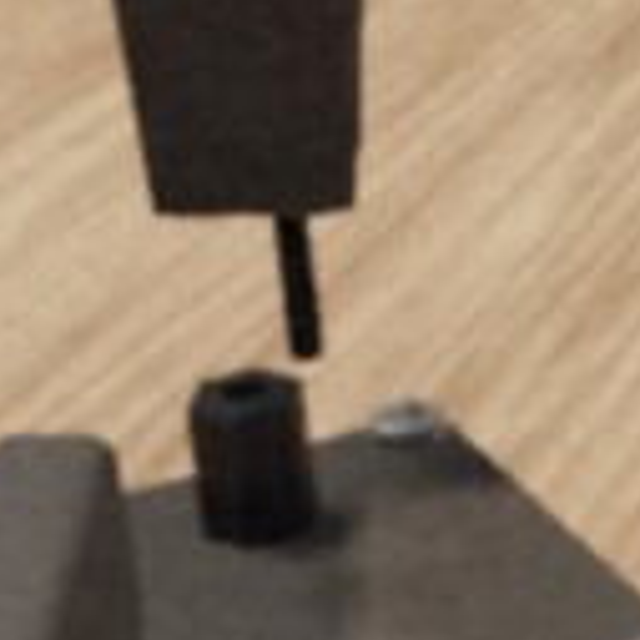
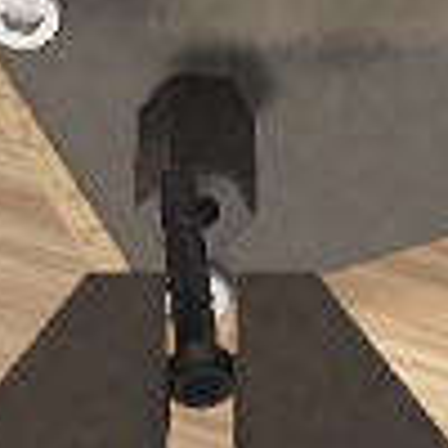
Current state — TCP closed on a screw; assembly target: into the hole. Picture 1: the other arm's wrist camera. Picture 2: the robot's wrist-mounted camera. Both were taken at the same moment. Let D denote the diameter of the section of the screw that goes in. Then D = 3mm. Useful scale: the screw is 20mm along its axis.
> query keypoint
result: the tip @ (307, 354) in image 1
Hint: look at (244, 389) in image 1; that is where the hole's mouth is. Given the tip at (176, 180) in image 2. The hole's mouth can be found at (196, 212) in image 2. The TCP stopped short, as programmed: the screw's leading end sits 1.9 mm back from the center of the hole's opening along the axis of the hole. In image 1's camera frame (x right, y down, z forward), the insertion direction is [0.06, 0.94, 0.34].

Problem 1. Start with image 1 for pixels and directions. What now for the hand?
Swing the screw's tail end 5° further from the camera, pivoting on its tip. Move the screw 5 mm to the left and 1 mm nearer to the camera. Then slide it straight in.
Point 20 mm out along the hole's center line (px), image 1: (212, 145)
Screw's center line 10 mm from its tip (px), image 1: (292, 239)
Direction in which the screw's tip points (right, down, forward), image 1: [0.05, 0.90, 0.43]
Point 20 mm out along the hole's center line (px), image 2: (194, 413)
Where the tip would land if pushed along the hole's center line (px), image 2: (177, 163)
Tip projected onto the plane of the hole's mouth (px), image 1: (309, 376)
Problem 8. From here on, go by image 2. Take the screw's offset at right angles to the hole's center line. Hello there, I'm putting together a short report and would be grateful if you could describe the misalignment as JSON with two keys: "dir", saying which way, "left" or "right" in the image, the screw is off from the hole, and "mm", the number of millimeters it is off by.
{"dir": "left", "mm": 1}
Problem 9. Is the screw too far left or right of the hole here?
left
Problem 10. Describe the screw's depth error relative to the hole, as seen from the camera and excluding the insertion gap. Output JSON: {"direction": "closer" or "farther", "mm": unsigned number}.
{"direction": "closer", "mm": 5}
